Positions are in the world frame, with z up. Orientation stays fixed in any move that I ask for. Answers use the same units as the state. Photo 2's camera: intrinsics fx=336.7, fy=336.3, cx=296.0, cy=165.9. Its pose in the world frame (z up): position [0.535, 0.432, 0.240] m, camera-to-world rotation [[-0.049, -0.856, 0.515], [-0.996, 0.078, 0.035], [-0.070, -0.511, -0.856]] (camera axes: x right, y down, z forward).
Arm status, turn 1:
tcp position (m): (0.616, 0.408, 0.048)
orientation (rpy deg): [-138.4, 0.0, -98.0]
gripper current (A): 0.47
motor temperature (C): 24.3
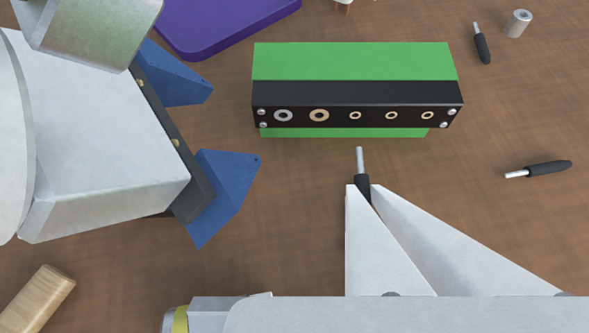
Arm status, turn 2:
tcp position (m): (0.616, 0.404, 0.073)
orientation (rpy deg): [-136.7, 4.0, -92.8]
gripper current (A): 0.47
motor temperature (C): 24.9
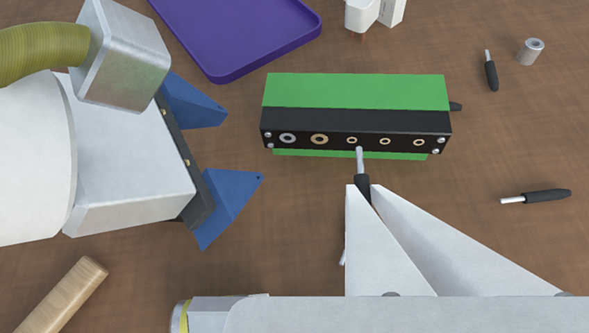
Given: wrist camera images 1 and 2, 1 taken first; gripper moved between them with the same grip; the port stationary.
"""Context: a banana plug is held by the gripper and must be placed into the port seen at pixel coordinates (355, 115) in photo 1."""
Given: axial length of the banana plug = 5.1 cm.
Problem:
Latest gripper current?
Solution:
0.47 A
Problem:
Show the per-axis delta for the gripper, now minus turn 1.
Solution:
(0.000, -0.004, 0.025)
